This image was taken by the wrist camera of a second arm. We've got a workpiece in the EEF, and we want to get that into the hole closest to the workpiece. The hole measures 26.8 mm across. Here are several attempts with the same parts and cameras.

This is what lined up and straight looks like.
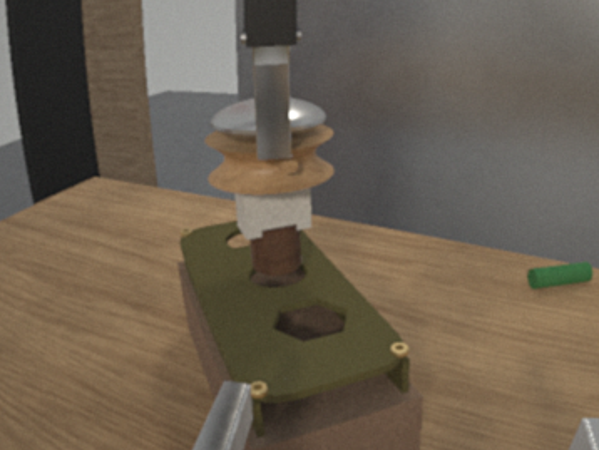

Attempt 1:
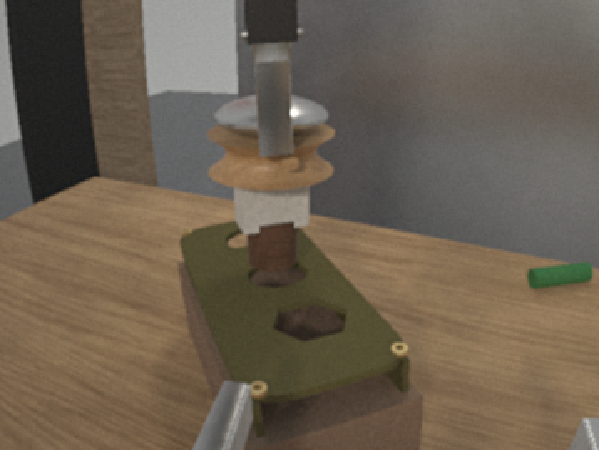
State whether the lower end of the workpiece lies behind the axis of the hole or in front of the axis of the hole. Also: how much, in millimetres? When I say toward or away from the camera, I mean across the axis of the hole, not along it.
behind, 2.6 mm
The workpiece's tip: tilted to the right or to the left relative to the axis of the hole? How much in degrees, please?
left, 2.7°

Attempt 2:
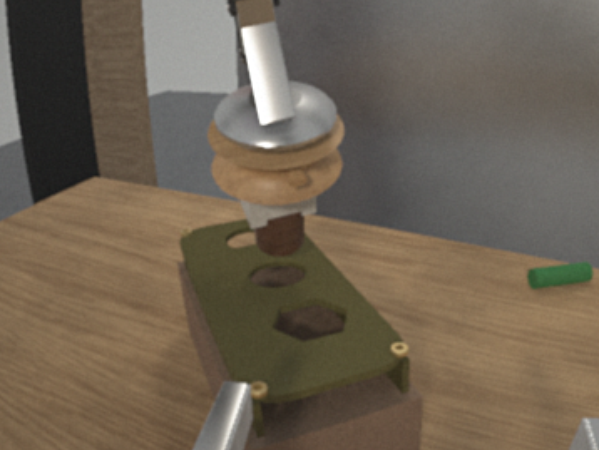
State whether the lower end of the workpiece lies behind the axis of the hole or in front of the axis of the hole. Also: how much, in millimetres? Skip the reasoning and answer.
behind, 7.0 mm
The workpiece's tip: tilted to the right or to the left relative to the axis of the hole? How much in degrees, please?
left, 0.6°
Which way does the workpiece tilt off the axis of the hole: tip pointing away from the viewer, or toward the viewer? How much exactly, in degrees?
away, 19.2°

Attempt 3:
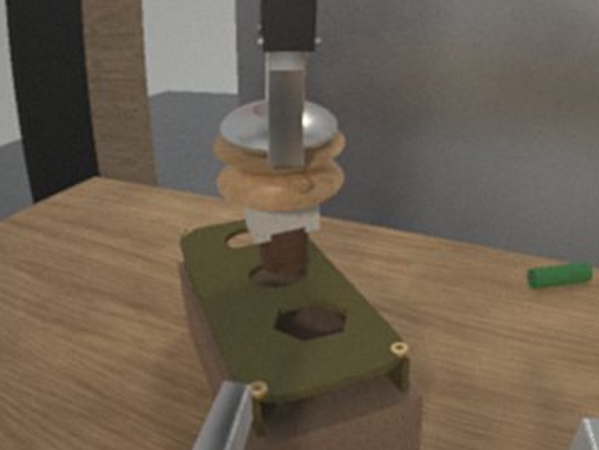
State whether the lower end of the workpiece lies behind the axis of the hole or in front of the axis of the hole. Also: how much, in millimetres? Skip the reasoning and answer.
behind, 4.6 mm
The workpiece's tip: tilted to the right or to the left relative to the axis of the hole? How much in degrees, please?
left, 0.3°
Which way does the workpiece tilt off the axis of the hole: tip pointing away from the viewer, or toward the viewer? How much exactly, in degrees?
away, 10.3°
